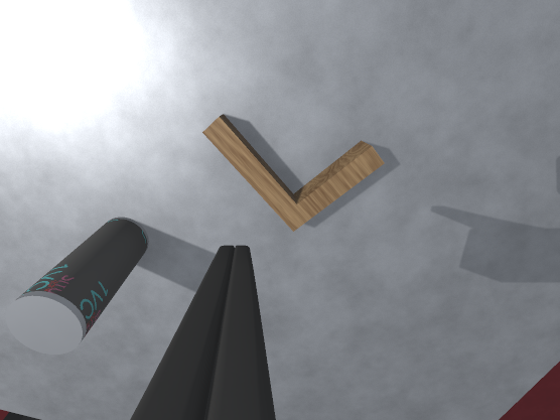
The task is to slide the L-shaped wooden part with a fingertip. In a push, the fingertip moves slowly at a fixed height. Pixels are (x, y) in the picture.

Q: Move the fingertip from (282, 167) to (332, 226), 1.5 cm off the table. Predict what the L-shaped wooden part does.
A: It slides along with almost no turn.
